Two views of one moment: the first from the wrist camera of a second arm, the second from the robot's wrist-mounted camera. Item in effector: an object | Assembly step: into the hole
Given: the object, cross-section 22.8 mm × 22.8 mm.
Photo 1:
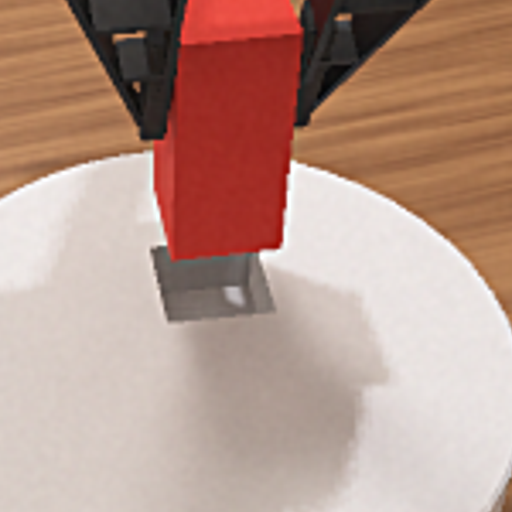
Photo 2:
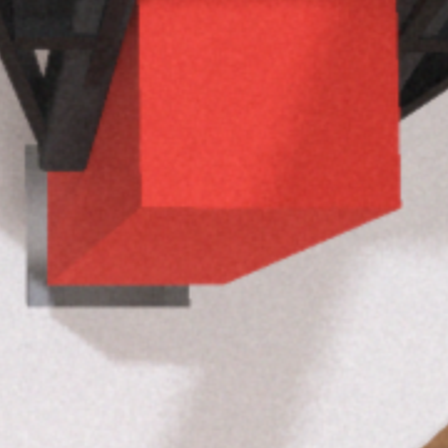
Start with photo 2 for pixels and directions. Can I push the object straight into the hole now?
Yes. It's lined up and straight, so slide it straight in.
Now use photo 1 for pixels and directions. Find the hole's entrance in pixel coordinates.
(211, 279)
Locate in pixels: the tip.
(216, 218)
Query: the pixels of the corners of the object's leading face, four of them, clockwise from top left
(153, 188), (258, 177), (281, 249), (171, 261)
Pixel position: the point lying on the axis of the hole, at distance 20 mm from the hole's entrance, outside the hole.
(216, 211)
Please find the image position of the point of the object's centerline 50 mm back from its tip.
(227, 19)
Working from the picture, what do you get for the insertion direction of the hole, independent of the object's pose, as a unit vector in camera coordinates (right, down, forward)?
[0.04, 0.71, 0.70]
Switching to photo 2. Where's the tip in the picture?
(134, 197)
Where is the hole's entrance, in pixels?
(107, 225)
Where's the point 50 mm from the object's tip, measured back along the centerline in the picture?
(257, 88)
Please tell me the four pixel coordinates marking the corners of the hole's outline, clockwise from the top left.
(25, 144), (186, 145), (189, 307), (26, 307)
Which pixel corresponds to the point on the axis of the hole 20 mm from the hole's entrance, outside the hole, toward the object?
(137, 197)
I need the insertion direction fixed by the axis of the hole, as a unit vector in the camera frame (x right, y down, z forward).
[-0.04, 0.06, 1.00]
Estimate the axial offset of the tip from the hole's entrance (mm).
18 mm
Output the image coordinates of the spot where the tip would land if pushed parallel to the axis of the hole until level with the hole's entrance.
(107, 223)
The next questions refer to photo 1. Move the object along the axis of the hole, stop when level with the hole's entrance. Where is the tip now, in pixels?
(211, 279)
